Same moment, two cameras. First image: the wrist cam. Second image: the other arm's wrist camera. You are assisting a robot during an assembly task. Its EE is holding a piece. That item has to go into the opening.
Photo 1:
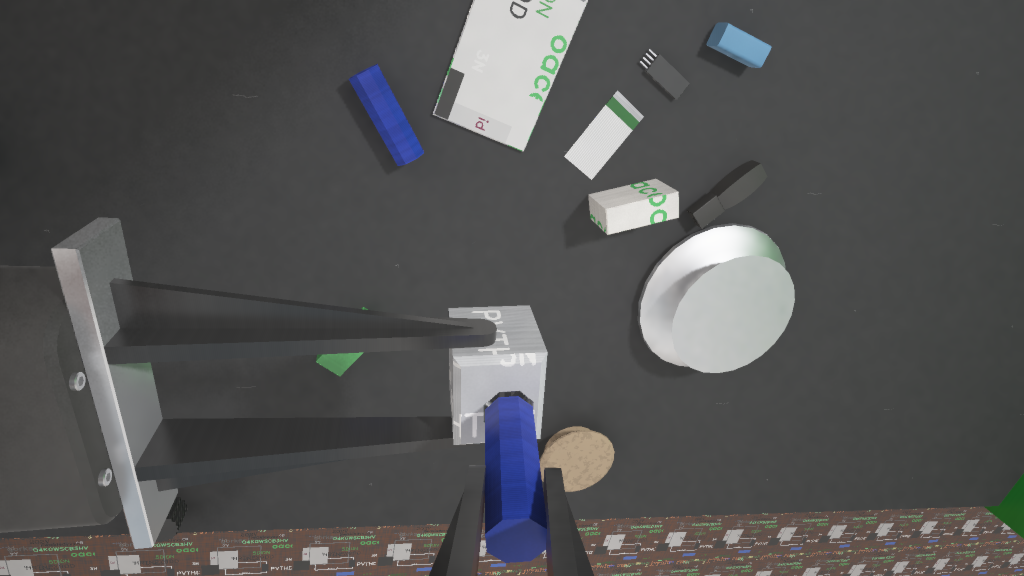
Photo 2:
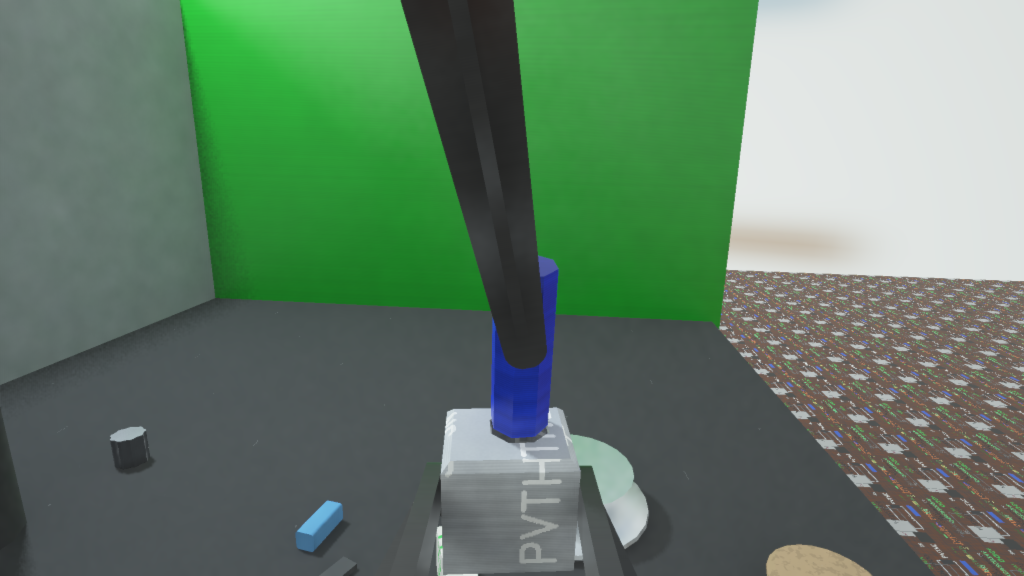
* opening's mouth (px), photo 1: (508, 411)
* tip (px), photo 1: (509, 415)
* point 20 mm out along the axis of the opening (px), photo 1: (517, 454)
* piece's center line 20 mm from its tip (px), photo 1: (512, 459)
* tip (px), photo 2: (519, 419)
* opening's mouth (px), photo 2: (518, 426)
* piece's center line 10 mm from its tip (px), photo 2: (520, 390)
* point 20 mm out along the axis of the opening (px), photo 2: (520, 363)
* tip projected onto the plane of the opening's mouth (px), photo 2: (518, 426)
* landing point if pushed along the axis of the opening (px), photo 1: (508, 411)
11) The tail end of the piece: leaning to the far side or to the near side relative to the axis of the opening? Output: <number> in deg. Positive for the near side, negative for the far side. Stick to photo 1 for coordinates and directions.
1
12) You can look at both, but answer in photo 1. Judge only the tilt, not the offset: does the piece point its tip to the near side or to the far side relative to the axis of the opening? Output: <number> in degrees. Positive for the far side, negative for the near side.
1
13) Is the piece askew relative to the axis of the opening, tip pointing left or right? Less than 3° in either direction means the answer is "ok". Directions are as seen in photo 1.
right
